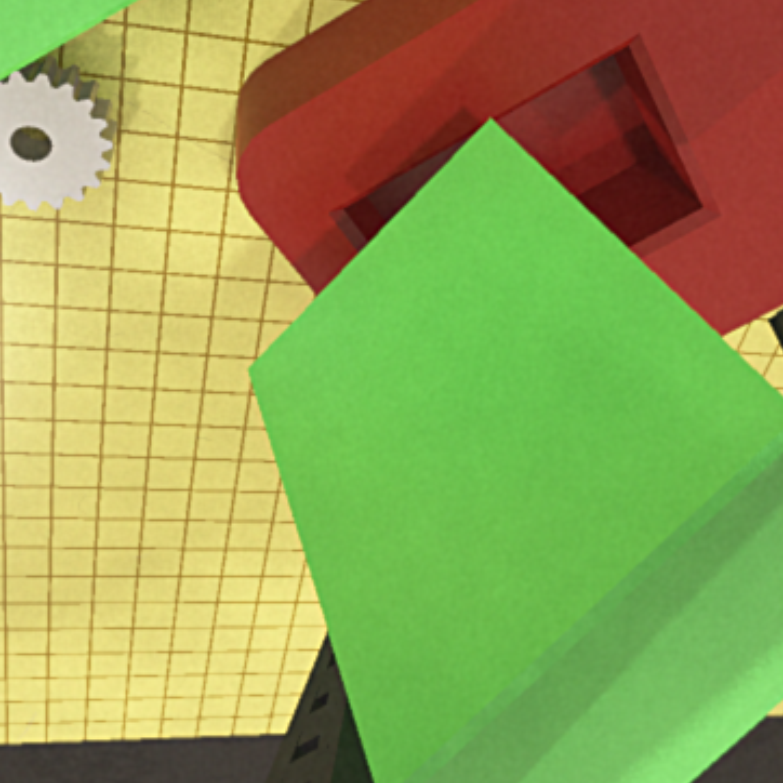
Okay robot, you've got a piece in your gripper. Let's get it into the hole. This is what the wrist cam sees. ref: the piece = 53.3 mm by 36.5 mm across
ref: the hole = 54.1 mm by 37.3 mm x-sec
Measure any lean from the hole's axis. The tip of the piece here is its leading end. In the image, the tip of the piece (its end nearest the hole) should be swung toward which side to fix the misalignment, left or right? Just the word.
right
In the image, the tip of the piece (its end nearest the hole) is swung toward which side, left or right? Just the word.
left
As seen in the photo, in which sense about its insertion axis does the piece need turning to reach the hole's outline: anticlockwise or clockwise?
clockwise
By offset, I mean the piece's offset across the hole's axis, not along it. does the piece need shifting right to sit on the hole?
yes
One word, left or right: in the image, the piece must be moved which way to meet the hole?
right
